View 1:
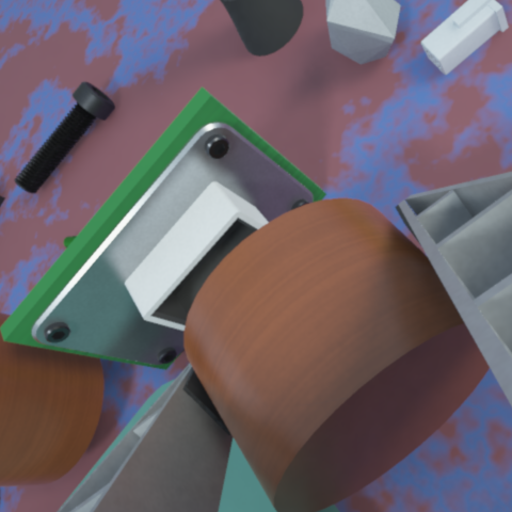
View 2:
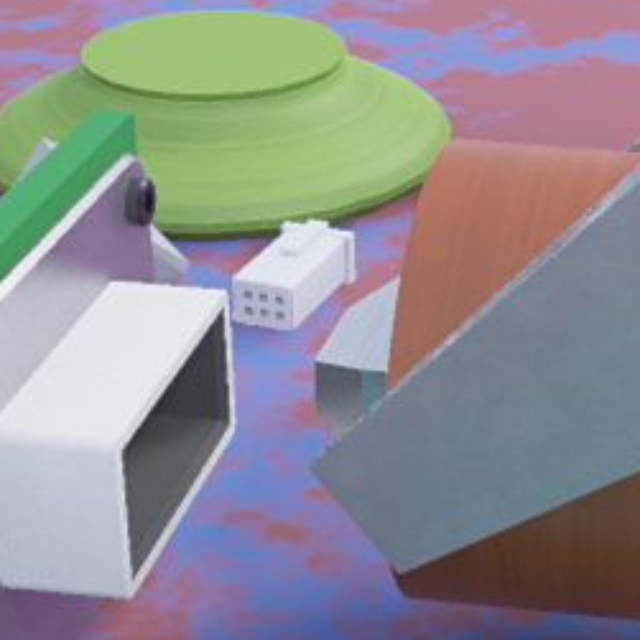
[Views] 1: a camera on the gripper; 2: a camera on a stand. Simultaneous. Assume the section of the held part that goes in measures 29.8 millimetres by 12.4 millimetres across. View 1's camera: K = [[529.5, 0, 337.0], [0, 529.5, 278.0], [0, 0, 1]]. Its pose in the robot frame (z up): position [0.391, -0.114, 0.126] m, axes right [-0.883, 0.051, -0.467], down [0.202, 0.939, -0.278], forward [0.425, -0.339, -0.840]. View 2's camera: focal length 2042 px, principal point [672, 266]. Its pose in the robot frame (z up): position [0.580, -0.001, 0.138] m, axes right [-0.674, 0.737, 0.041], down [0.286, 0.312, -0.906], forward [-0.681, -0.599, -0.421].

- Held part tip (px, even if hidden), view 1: [268, 263]
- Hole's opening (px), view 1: [214, 276]
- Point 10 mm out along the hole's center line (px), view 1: [232, 302]
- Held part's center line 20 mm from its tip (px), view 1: [316, 323]
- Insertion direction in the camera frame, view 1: [-0.56, -0.64, 0.52]
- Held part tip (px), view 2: [332, 357]
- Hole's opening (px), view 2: [180, 436]
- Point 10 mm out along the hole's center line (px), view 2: [273, 444]
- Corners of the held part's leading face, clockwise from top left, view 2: [347, 308], [348, 355], [315, 409], [314, 360]
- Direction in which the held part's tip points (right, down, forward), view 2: [-0.99, -0.08, 0.08]
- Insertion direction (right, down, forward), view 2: [-0.99, -0.08, 0.08]
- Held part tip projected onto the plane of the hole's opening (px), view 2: [219, 348]
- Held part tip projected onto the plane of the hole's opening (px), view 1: [242, 230]
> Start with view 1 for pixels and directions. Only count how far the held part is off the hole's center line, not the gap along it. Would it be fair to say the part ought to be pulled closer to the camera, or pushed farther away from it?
pushed
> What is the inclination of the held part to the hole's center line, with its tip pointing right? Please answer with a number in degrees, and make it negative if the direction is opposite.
0
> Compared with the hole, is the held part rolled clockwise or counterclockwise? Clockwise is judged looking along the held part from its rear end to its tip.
Clockwise
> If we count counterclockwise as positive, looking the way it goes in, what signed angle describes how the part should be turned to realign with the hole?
3°
